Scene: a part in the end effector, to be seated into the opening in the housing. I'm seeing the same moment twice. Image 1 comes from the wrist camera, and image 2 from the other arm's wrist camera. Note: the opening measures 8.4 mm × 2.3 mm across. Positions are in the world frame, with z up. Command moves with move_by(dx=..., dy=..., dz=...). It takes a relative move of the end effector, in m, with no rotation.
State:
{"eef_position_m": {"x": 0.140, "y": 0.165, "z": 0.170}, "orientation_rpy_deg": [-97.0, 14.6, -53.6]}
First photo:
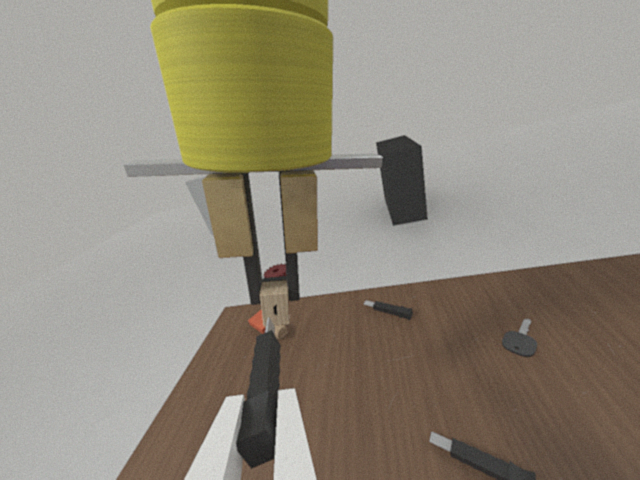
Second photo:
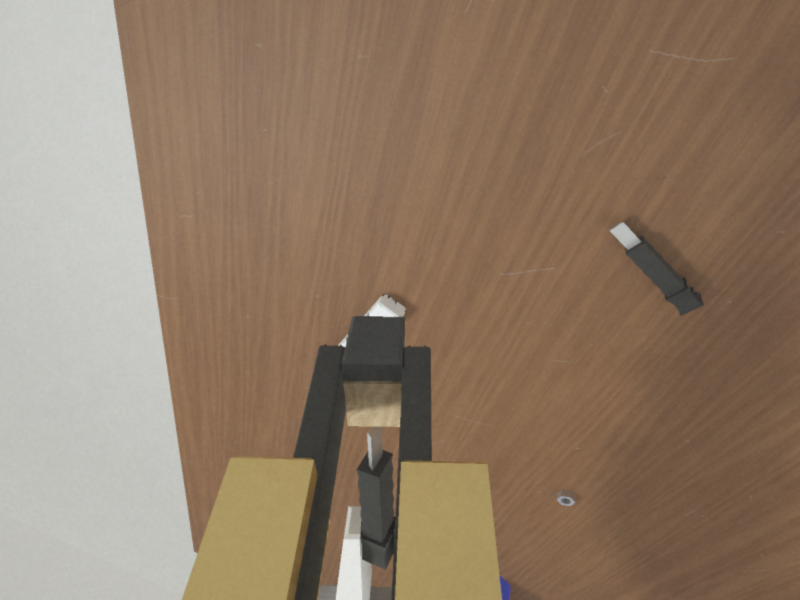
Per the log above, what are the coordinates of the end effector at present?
{"x": 0.140, "y": 0.165, "z": 0.170}
